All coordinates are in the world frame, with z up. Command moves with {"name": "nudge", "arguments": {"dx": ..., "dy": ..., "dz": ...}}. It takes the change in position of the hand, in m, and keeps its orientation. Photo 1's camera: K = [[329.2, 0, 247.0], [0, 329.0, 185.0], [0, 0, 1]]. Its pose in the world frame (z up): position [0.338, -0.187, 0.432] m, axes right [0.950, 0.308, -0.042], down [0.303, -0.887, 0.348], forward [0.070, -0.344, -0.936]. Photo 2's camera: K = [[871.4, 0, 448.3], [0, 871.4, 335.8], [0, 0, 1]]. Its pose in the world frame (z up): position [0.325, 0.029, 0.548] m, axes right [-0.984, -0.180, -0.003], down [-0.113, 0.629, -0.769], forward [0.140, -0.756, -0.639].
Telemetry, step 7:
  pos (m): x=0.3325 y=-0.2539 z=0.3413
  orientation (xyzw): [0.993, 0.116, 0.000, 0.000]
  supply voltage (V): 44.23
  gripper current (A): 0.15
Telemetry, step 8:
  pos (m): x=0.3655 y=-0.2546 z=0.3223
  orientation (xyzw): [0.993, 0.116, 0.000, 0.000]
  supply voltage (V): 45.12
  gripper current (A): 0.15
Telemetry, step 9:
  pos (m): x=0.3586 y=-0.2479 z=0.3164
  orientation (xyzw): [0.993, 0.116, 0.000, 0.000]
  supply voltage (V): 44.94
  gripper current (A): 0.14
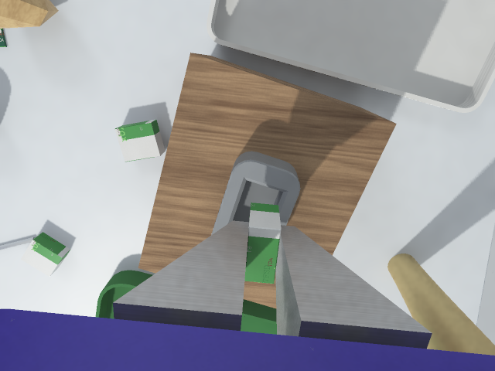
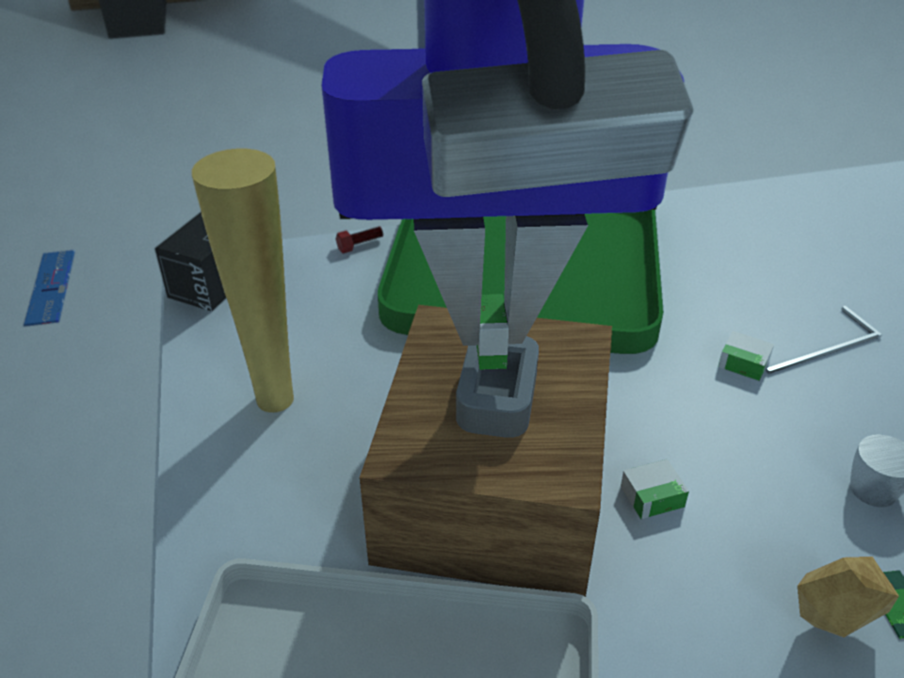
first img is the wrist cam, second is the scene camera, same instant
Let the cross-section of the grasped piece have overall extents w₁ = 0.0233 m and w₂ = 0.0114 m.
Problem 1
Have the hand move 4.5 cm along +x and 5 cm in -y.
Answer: {"name": "nudge", "arguments": {"dx": 0.0450, "dy": -0.0500, "dz": 0.0000}}

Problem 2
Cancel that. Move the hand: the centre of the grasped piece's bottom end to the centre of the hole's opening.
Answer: {"name": "nudge", "arguments": {"dx": -0.0036, "dy": 0.0001, "dz": -0.0098}}

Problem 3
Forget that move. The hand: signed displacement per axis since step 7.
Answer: x=0.0261 y=0.0060 z=-0.0249
